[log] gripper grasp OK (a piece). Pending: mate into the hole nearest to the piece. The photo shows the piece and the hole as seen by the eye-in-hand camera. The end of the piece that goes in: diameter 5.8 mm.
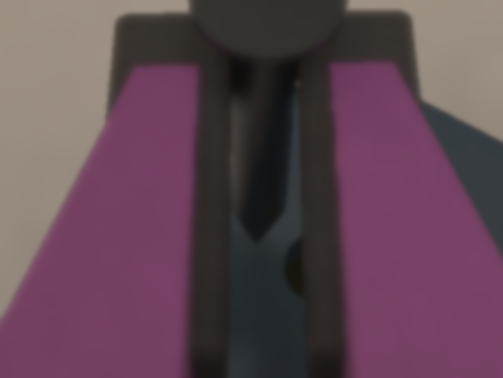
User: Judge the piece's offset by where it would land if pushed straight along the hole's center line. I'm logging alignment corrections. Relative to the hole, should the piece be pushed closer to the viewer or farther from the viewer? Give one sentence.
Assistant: It should be pushed closer to the viewer.
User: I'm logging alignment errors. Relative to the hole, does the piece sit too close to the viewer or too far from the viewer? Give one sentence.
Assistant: It sits too far from the viewer.
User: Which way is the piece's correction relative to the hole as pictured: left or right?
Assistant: Right
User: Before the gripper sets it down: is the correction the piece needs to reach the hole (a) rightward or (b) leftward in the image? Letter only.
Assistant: a
